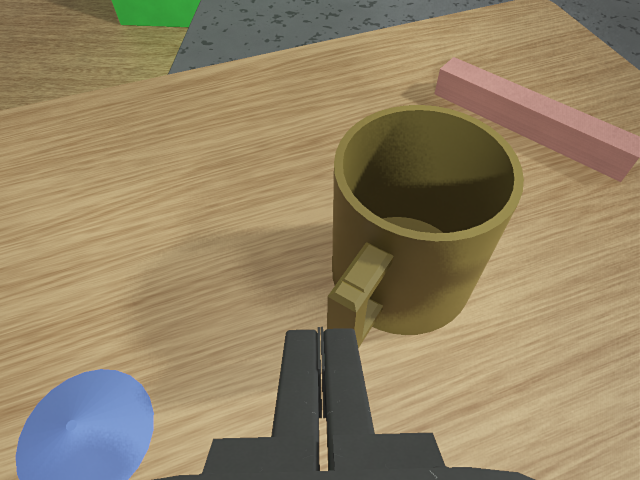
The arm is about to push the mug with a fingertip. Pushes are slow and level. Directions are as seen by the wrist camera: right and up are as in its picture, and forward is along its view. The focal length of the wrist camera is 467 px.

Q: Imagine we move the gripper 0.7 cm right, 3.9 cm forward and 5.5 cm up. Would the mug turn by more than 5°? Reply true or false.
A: true

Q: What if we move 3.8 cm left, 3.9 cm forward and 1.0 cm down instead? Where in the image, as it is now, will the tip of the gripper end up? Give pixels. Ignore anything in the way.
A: (225, 349)

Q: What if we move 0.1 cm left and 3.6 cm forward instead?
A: (317, 327)

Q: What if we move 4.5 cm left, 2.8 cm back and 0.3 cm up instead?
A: (149, 363)

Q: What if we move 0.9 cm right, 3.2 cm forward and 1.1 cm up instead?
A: (343, 301)

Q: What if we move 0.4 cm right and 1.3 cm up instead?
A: (332, 309)
